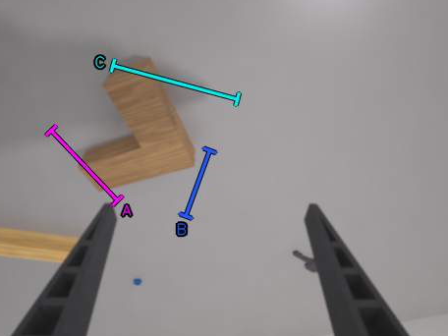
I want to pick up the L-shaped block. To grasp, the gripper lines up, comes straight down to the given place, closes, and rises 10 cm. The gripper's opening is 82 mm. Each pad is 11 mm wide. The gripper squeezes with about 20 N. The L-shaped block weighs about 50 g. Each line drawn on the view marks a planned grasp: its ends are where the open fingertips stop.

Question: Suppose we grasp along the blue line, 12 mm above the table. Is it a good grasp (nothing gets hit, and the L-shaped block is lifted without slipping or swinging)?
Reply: No
